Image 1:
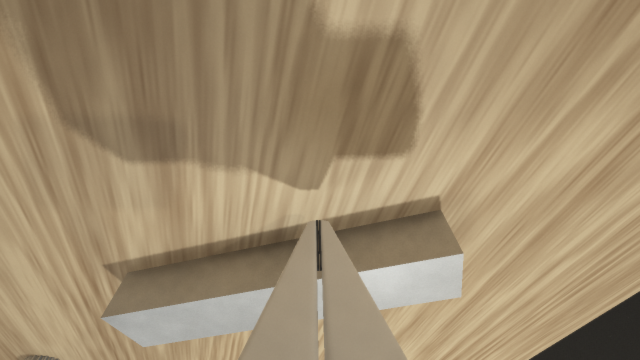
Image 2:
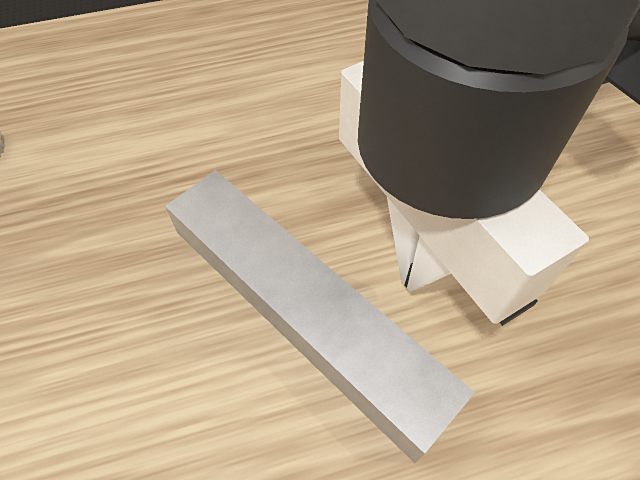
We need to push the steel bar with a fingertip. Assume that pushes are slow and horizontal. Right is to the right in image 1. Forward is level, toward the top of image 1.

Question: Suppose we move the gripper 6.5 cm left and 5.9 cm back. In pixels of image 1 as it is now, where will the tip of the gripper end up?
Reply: (213, 291)

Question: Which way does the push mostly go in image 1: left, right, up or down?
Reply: left

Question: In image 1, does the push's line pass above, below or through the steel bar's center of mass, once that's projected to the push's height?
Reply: Above it

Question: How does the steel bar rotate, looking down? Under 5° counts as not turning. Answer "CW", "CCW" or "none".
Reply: CCW

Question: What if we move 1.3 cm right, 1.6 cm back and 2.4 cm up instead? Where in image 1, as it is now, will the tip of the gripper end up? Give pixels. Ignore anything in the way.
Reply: (348, 283)

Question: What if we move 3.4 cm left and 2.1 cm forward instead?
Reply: (243, 190)
